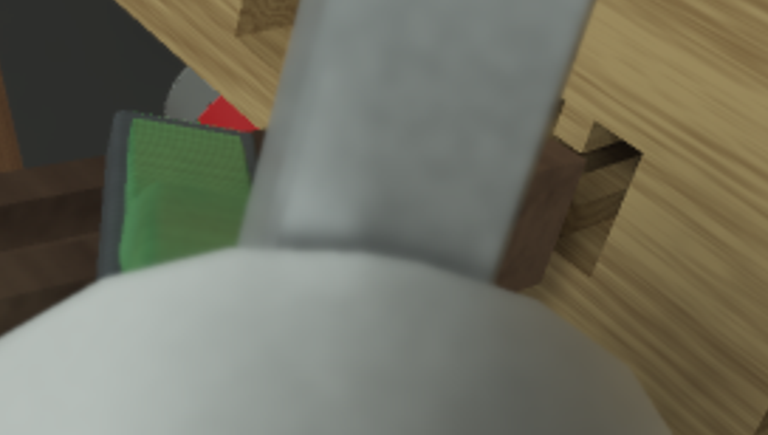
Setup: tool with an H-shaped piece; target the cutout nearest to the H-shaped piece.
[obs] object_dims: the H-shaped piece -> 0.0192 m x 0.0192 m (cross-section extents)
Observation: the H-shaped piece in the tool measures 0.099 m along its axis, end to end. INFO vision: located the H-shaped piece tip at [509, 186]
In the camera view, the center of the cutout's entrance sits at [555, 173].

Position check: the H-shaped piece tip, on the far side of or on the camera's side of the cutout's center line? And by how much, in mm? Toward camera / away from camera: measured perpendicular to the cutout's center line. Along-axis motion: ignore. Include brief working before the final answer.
Tip at [509, 186], cutout at [555, 173]
Gap along the axis ≈ 11.8 mm
Pushed straight in, it lands at [565, 167]
Its miss has a component of 11.2 px towards the camera
Scale that way ≈ 5.42 px/mm
Offset = 11.2 / 5.42 = 2.1 mm
Final answer: camera's side, 2.1 mm

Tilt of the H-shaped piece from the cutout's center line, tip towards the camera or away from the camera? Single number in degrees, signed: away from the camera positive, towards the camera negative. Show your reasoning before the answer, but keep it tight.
Tip at [509, 186]
50 mm back along its center line: [231, 253]
If it were straight, that would be at [216, 284]
The difference has a component of 22.2 px towards the camera
At about 4.74 px/mm, that's 22.2 / 4.74 = 4.7 mm
Its rear end leans asin(4.7 / 50) = 5° that way, so its tip points away from the camera
Final answer: 5

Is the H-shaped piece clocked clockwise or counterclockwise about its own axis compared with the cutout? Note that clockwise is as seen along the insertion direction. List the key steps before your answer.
Across its tip, its midline runs from [489, 242] to [529, 127]
Matched to the cutout, that would run from [485, 239] to [533, 130]
So it's rolled about 4° counterclockwise
Final answer: counterclockwise

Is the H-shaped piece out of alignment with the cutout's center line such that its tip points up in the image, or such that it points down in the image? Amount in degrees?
down, 3 degrees

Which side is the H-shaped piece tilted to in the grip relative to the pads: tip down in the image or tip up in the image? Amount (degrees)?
0 degrees
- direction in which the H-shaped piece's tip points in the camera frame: [0.80, -0.09, 0.60]
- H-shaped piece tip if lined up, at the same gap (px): [499, 192]
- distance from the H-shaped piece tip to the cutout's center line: 2.1 mm
